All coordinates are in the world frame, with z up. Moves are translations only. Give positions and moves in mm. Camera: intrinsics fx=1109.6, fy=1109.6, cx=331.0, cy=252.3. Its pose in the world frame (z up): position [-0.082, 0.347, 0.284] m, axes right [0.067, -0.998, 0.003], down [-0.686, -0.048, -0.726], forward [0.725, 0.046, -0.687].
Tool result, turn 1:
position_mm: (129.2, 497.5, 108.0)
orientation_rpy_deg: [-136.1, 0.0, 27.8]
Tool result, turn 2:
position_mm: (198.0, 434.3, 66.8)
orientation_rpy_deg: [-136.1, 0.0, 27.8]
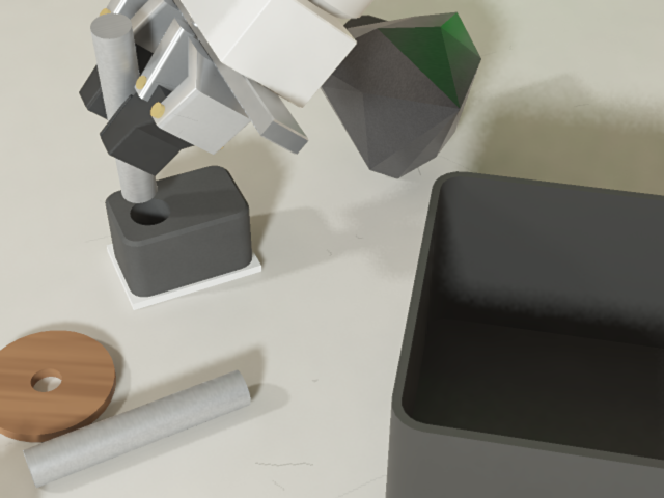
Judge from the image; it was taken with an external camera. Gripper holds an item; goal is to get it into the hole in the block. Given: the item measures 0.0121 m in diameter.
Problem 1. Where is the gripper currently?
(198.0, 434.3, 66.8)
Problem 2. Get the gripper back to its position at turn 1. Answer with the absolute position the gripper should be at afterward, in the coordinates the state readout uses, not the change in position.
(129.2, 497.5, 108.0)
